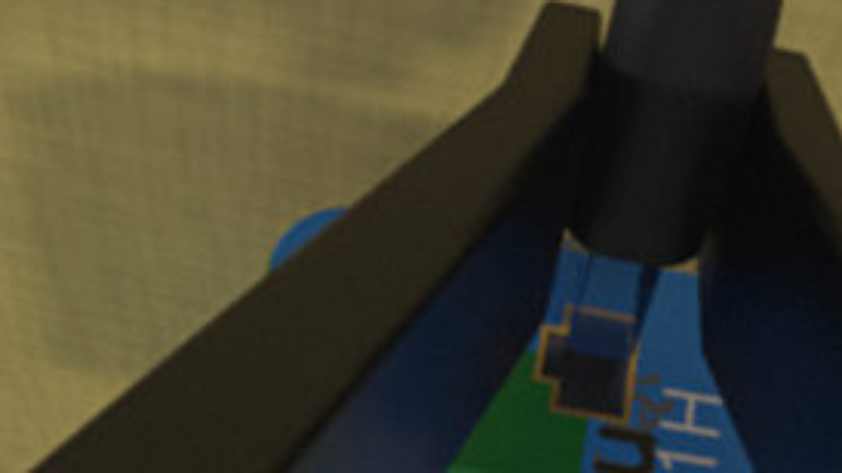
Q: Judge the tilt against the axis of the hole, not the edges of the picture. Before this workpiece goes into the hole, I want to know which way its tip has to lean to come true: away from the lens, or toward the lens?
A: Away from the lens
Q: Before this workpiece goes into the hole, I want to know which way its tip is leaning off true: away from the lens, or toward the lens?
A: Toward the lens
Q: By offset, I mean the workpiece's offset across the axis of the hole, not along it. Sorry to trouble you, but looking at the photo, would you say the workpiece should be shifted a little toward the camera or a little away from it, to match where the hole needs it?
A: toward
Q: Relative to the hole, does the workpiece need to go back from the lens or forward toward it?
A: Forward toward the lens, 0.8 mm.
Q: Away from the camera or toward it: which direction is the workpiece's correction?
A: Toward the camera.
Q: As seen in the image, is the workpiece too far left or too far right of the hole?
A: Too far left
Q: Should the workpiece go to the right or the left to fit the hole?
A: It should go to the right.
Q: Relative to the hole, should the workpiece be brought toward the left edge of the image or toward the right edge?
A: It should be brought toward the right edge.
